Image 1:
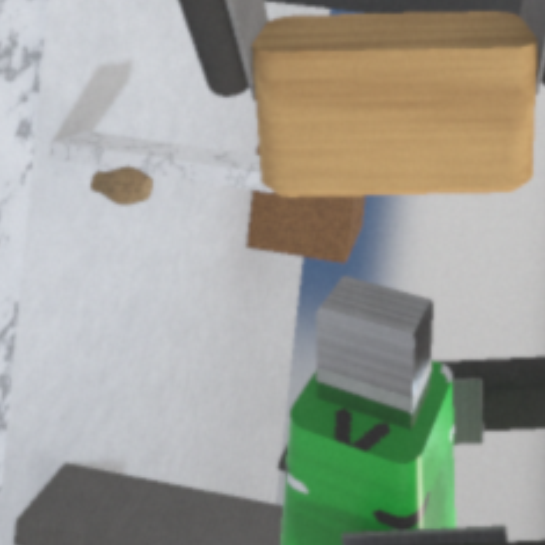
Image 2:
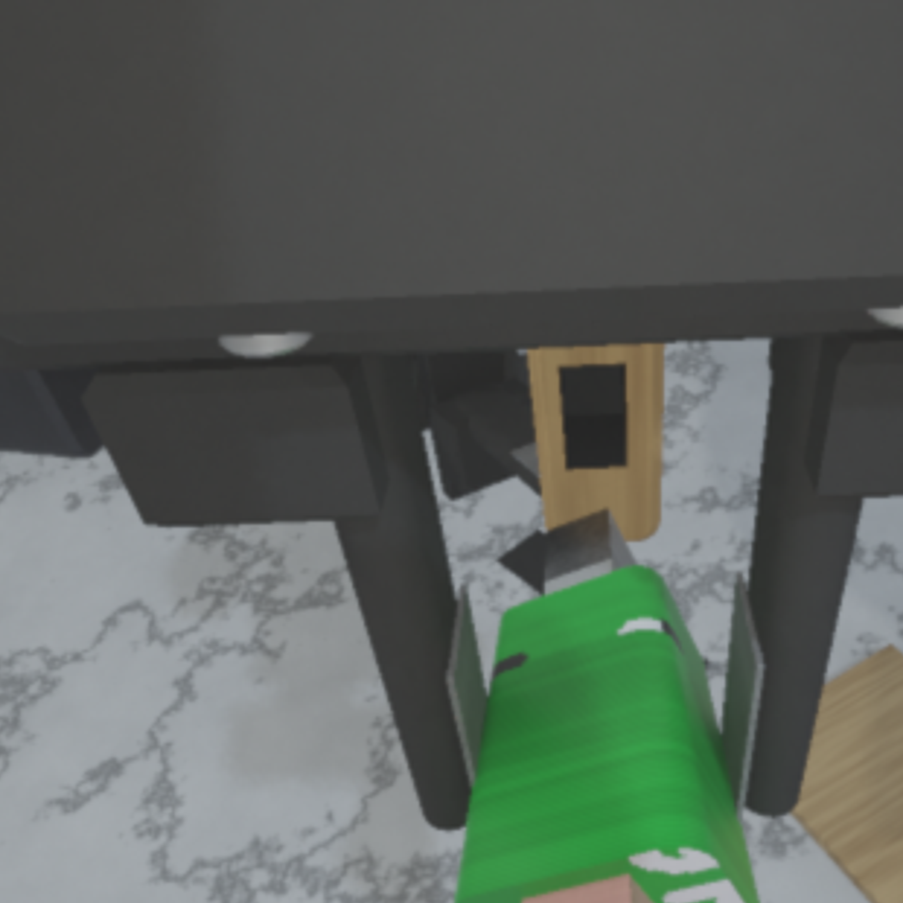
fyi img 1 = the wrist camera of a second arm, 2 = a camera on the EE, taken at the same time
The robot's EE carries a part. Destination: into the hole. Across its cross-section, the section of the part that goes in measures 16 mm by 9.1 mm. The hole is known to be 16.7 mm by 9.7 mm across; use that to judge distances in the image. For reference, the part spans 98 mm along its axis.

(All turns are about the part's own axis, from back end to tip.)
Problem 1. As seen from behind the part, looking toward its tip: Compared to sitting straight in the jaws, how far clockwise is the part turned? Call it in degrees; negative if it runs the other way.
-21

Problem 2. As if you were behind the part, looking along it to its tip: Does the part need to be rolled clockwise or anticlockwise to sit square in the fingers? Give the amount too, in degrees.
21° clockwise

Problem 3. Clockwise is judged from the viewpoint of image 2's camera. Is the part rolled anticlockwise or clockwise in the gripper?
anticlockwise

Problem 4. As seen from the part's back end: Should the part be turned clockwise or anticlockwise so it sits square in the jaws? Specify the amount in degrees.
21° clockwise
